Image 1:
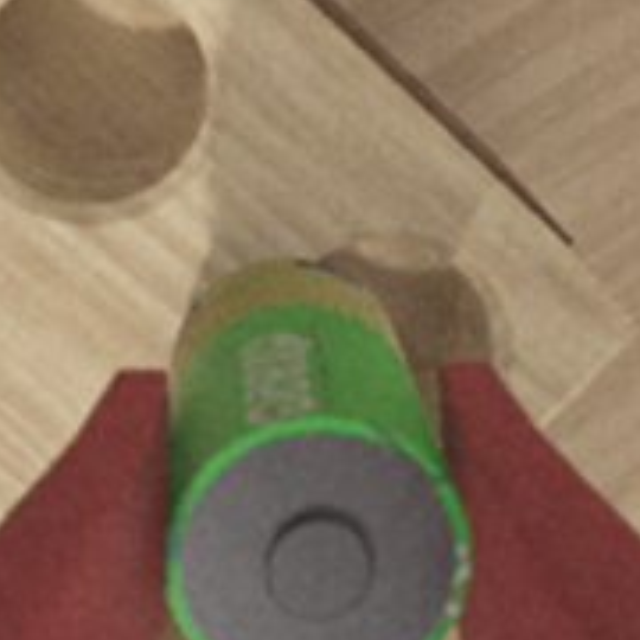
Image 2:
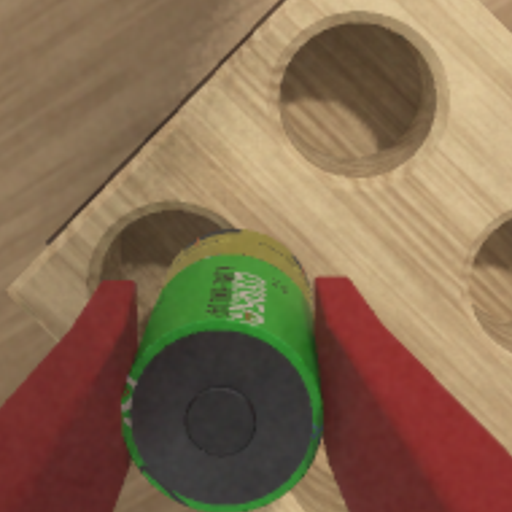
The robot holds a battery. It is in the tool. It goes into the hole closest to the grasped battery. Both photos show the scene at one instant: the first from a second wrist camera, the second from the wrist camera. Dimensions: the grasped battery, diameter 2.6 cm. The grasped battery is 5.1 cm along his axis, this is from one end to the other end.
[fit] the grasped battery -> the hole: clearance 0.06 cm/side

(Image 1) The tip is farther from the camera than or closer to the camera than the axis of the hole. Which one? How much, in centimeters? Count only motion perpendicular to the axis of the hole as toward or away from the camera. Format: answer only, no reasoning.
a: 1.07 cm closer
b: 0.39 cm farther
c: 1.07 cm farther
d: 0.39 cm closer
d
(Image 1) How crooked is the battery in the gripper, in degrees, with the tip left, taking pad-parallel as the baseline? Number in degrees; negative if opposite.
+3
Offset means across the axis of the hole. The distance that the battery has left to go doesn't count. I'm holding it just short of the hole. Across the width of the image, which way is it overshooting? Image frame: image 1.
To the left.
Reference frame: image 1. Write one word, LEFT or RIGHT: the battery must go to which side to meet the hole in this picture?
RIGHT
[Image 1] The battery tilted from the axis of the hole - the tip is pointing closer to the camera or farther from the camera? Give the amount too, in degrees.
Farther, 1°
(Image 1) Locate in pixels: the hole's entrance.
(381, 357)
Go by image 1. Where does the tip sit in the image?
(285, 368)
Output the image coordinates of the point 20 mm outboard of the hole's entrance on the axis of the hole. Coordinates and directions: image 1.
(405, 421)
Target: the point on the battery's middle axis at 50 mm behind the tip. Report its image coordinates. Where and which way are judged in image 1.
(318, 564)
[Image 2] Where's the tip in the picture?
(236, 301)
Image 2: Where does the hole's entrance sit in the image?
(173, 287)
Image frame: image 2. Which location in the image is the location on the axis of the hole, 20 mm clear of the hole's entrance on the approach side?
(158, 320)
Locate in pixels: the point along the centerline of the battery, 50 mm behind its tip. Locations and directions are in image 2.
(220, 418)
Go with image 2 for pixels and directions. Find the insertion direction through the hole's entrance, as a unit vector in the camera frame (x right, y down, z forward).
[0.10, -0.11, 0.99]
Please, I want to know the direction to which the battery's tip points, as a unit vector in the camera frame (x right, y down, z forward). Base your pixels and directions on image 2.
[0.08, -0.12, 0.99]
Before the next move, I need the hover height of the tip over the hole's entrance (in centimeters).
0.51 cm
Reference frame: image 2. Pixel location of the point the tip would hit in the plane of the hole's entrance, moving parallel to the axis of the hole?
(238, 293)
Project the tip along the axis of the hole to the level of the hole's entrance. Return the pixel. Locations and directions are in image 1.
(282, 352)
